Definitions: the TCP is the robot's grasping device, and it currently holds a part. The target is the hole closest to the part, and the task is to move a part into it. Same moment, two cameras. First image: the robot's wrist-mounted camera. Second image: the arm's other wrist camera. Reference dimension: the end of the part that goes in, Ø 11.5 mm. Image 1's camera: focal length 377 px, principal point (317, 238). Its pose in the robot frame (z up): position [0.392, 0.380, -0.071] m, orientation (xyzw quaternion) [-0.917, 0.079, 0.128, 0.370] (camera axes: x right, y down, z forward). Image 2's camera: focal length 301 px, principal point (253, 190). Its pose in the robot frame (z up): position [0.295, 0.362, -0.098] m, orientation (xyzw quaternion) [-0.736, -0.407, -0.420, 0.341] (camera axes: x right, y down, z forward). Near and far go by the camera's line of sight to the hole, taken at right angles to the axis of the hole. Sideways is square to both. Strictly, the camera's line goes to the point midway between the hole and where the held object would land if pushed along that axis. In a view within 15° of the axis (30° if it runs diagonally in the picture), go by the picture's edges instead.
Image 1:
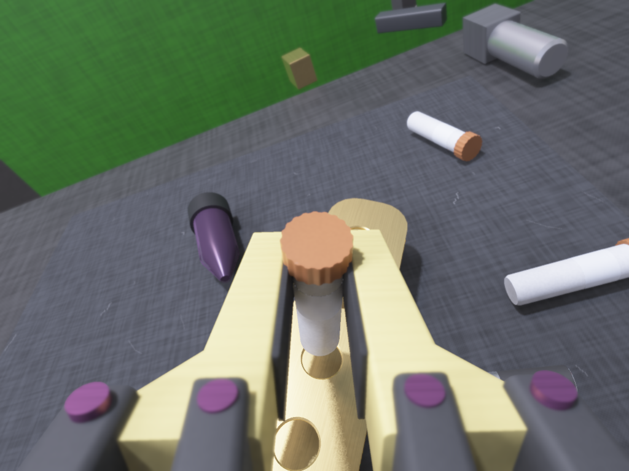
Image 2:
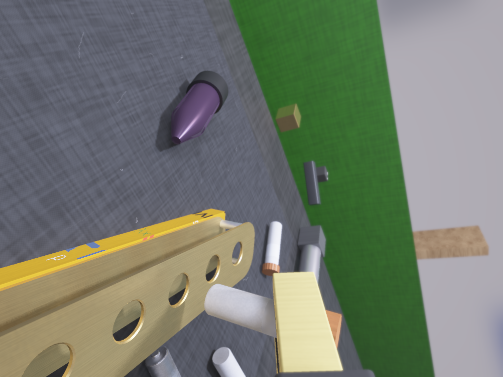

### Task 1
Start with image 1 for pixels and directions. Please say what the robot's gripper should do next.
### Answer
Move the part 0.5 mm to the right. Then push it straight in.
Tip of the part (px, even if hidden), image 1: (319, 338)
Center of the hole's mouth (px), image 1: (322, 358)
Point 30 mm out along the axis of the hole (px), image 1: (321, 315)
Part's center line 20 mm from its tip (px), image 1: (318, 305)
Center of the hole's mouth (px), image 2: (179, 289)
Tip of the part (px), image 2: (211, 298)
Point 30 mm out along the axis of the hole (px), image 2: (247, 311)
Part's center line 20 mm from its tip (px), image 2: (260, 313)
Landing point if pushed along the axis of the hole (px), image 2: (180, 288)
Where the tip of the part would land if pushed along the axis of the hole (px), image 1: (320, 357)
